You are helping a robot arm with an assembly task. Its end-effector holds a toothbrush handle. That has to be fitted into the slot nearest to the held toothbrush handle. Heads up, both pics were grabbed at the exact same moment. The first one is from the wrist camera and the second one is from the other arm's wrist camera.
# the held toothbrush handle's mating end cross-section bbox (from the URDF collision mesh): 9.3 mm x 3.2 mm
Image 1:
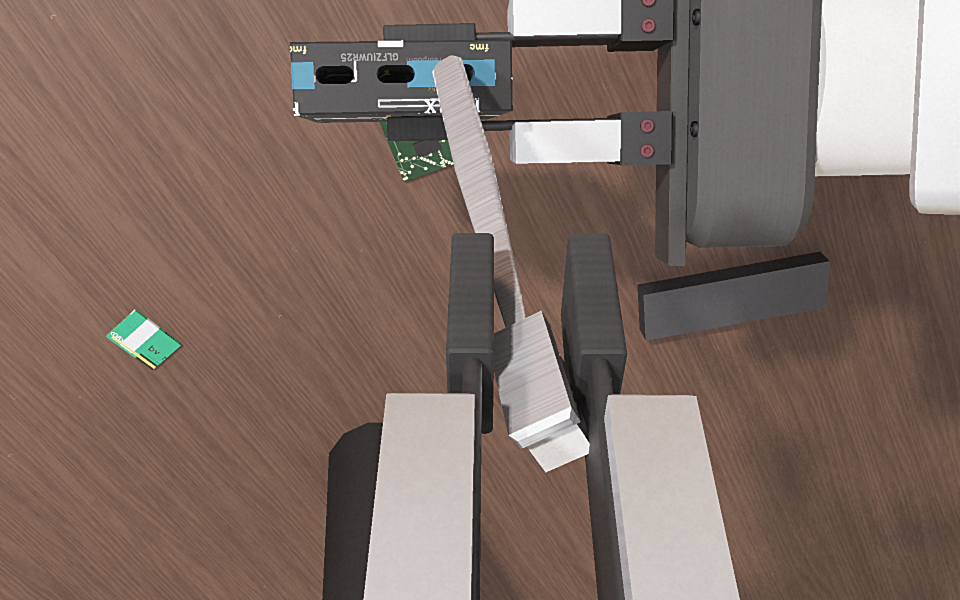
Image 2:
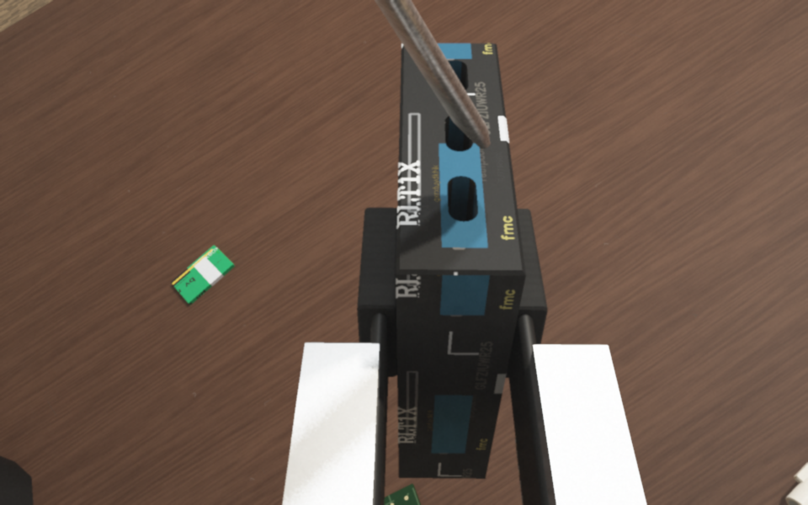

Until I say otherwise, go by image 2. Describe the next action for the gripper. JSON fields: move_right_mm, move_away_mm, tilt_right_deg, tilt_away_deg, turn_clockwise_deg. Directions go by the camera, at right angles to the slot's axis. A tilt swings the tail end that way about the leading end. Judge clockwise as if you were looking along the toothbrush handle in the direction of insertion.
{"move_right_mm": -2.0, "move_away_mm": -3.8, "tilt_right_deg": 28, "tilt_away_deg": 6, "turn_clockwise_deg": 29}
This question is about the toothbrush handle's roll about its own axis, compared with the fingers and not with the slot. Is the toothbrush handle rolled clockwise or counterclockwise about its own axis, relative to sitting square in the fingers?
counterclockwise
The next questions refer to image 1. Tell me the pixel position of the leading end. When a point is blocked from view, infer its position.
(445,61)
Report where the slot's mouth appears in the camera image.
(456,73)
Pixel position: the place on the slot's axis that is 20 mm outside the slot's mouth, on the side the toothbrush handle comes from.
(460,66)
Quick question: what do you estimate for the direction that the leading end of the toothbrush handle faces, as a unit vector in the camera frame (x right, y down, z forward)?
[-0.14, -0.61, 0.78]
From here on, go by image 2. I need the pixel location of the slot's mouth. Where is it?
(462,198)
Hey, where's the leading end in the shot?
(479,139)
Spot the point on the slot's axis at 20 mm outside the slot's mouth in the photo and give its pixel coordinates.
(470,107)
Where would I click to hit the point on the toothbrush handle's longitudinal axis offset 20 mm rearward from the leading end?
(425,53)
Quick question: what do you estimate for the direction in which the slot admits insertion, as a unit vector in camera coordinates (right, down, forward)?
[0.00, 0.66, 0.76]
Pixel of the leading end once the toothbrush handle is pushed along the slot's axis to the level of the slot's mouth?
(475,184)
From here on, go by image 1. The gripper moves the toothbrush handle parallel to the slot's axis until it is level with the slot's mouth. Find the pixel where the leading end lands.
(444,64)
